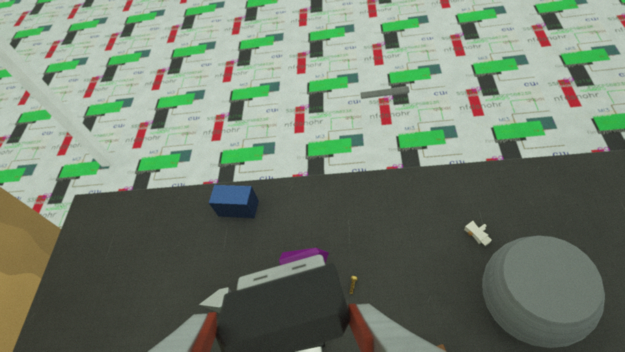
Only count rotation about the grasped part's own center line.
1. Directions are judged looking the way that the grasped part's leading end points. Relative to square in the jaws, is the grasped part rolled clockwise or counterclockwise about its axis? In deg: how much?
Counterclockwise, 15 degrees

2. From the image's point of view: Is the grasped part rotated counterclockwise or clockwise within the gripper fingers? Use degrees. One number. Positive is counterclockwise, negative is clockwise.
15

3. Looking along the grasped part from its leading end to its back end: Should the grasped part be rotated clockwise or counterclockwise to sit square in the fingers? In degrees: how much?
Counterclockwise, 15 degrees
